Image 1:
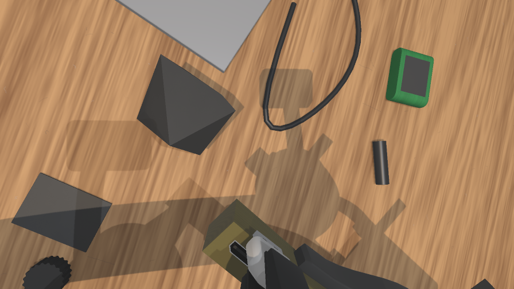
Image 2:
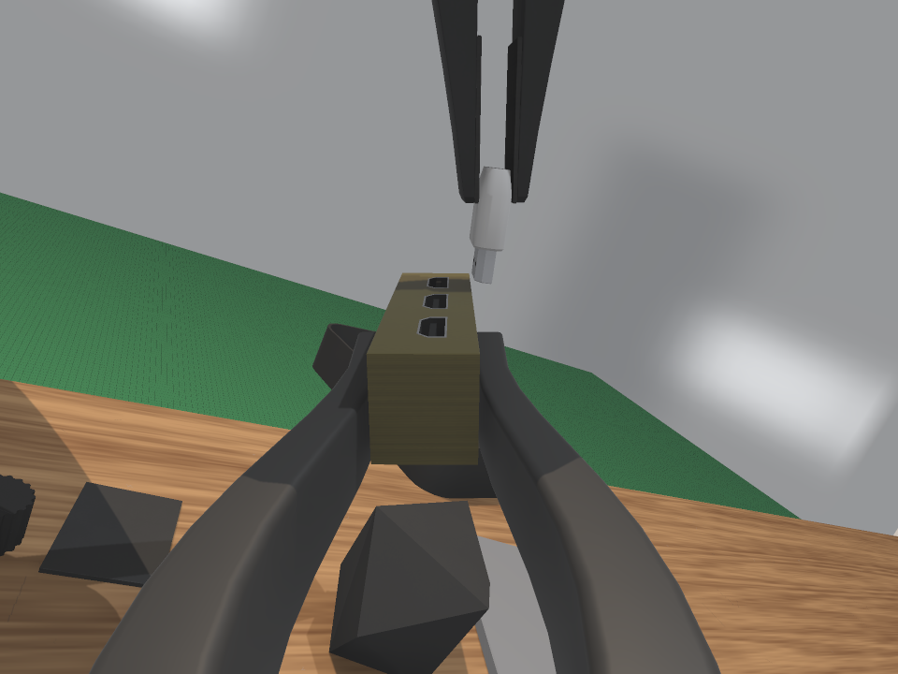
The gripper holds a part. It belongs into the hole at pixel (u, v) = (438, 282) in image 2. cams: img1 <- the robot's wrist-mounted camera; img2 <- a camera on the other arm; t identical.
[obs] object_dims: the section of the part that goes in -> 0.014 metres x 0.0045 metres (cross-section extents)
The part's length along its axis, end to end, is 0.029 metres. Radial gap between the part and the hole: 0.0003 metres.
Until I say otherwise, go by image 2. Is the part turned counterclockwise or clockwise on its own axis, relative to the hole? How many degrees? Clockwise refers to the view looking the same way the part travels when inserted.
counterclockwise, 2°
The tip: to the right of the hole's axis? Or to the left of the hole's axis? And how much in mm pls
right, 11.7 mm
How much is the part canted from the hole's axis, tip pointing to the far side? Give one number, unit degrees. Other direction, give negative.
0
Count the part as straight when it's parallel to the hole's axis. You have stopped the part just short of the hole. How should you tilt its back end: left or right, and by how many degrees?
Left, 7°
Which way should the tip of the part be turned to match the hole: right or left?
Right
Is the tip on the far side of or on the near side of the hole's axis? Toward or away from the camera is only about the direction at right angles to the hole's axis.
near side
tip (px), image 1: [265, 243]
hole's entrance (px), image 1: [243, 255]
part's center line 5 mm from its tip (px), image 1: [267, 249]
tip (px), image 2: [480, 277]
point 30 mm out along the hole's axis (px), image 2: [437, 169]
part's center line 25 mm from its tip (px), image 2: [494, 183]
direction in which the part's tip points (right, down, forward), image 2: [-0.12, 0.95, 0.29]
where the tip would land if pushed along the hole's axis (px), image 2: [480, 284]
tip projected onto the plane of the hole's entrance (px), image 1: [265, 240]
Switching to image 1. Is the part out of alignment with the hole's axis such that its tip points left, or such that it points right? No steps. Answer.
left
